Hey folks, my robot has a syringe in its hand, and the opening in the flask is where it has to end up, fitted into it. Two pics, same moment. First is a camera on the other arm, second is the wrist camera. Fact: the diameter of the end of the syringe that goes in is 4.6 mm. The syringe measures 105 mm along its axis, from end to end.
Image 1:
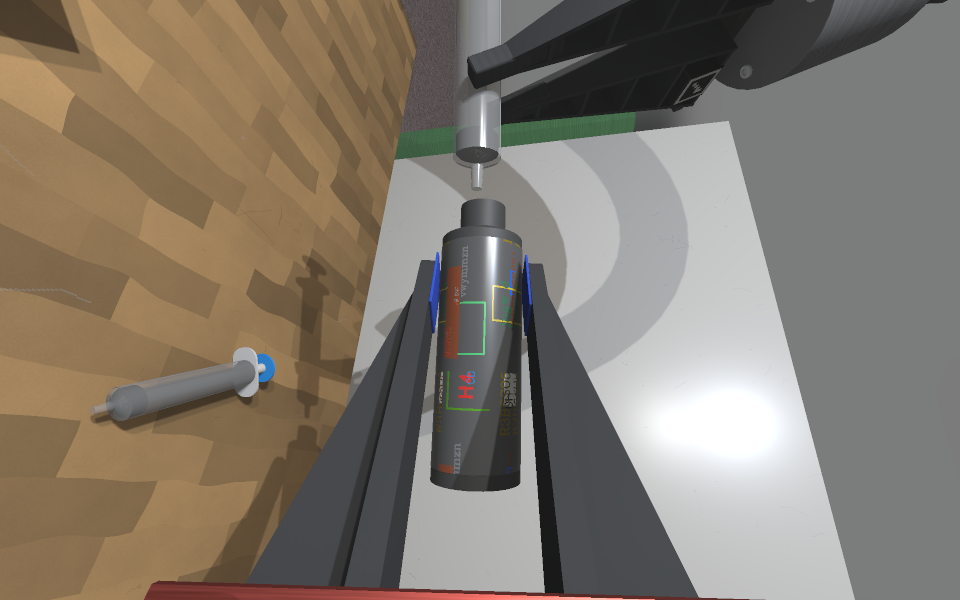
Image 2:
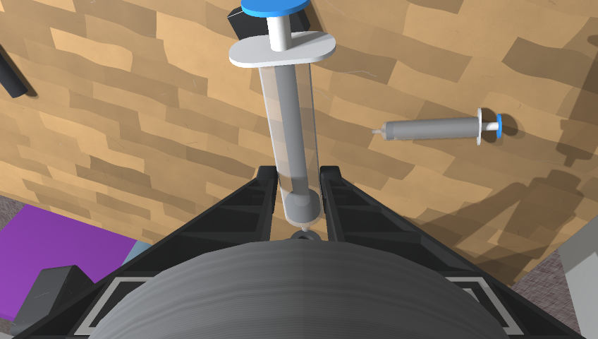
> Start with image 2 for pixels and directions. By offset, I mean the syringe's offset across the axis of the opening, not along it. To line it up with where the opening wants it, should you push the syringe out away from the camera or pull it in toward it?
Pull in
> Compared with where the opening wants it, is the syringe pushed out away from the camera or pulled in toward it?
Pushed out
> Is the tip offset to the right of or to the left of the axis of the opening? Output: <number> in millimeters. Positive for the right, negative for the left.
0
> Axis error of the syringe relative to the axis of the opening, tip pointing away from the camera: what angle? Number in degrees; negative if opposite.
-1
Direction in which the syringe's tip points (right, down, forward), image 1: [-0.01, 0.99, -0.11]
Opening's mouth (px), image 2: (305, 242)
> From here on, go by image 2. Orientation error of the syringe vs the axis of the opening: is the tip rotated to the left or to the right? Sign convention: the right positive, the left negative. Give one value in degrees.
6
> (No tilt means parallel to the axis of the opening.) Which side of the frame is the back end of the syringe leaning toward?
Left
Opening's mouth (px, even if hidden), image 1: (483, 208)
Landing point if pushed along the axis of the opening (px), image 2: (305, 238)
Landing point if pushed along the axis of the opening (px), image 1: (476, 208)
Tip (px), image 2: (306, 228)
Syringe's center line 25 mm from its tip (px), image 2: (301, 190)
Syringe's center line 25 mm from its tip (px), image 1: (477, 121)
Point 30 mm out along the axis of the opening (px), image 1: (485, 130)
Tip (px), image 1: (476, 188)
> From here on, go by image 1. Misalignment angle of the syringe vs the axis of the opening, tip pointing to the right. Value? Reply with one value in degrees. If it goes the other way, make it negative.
1
